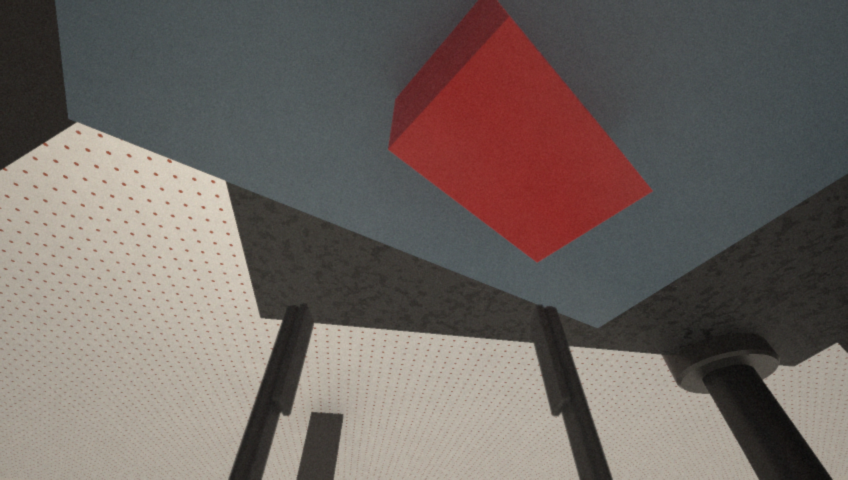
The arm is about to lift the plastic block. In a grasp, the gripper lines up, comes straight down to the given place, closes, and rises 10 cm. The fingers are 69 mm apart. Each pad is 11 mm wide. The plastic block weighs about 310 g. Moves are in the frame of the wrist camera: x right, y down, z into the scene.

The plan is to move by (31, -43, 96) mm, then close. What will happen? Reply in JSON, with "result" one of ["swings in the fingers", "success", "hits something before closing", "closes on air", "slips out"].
{"result": "hits something before closing"}
